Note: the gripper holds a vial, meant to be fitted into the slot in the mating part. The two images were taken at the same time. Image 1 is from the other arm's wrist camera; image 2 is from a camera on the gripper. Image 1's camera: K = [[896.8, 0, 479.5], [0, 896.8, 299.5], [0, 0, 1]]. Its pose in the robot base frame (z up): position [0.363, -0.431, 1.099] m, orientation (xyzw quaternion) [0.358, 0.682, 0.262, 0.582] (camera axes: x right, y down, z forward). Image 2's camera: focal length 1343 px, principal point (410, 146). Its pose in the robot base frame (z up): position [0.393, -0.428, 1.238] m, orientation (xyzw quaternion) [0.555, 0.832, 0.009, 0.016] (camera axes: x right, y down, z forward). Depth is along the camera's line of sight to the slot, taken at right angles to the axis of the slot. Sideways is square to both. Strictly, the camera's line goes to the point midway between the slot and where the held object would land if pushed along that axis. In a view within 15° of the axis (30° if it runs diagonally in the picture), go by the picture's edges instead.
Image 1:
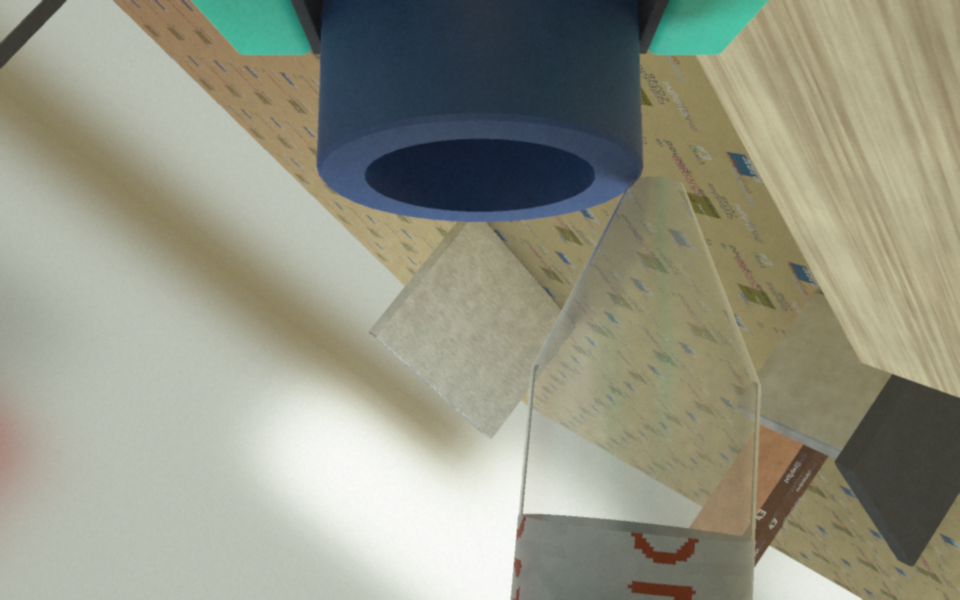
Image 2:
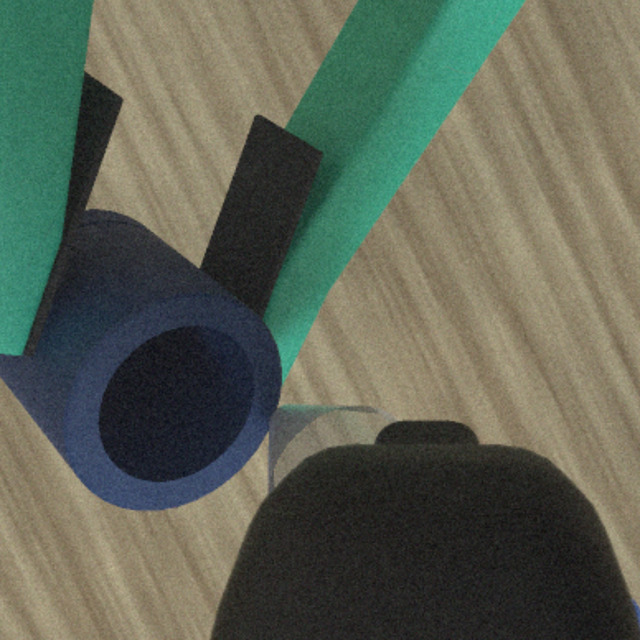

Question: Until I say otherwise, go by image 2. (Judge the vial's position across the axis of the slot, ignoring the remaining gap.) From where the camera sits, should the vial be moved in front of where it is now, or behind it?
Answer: in front
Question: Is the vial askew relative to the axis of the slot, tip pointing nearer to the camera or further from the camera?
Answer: Further
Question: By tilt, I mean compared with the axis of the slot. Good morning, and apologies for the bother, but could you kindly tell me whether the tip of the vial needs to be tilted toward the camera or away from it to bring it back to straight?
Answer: Toward
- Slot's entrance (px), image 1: (479, 179)
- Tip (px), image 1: (656, 185)
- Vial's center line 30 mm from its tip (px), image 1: (633, 528)
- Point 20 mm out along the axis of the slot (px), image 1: (479, 404)
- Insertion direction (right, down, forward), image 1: [0.00, -0.98, 0.18]
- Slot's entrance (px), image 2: (179, 404)
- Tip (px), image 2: (286, 421)
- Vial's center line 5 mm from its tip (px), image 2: (301, 437)
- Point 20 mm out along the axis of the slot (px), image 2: (253, 479)
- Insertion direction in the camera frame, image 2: [-0.55, -0.26, 0.80]
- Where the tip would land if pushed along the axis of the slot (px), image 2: (284, 420)
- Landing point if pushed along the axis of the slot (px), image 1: (655, 181)
